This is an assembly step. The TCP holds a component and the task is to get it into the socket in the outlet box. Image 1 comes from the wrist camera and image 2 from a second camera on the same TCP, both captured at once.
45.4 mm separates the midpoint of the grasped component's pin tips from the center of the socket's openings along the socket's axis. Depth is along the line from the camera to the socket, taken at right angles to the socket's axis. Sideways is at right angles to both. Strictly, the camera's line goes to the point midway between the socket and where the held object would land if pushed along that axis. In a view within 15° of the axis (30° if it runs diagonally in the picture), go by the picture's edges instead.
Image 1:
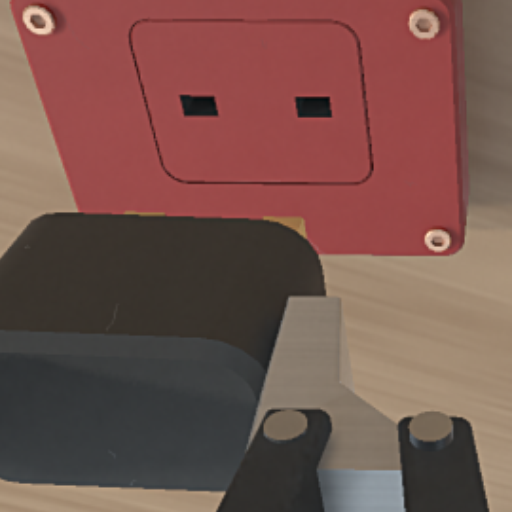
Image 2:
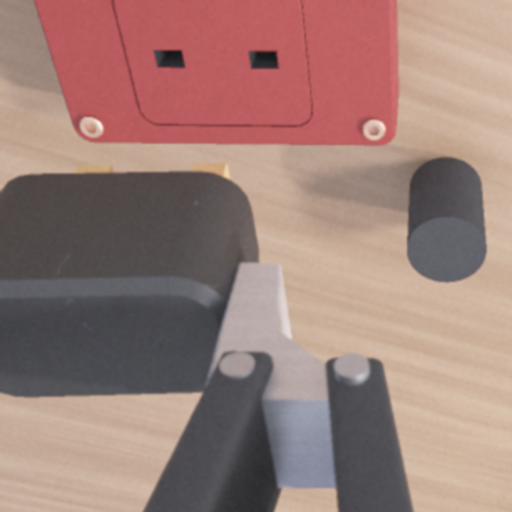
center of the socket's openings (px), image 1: (256, 106)
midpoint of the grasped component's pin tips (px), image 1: (217, 224)
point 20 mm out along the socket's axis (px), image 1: (234, 159)
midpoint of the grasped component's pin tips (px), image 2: (155, 171)
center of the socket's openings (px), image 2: (216, 59)
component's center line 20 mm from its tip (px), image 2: (133, 234)
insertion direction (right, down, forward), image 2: [0.00, -0.67, 0.74]
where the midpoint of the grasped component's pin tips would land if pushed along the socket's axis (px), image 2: (204, 71)
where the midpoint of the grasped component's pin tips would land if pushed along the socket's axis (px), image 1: (271, 92)
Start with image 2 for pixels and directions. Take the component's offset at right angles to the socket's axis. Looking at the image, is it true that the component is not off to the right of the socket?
Yes
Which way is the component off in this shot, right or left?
It's off to the left.
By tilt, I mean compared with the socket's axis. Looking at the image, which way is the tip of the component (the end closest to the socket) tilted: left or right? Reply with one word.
left
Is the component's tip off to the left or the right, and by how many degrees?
The left, 4°
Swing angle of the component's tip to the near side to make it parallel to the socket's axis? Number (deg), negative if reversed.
-1
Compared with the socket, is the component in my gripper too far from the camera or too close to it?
It's too far from the camera.
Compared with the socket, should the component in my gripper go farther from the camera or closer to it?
It should go closer to the camera.
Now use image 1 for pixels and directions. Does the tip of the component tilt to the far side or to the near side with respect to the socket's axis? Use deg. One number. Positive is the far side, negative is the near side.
1
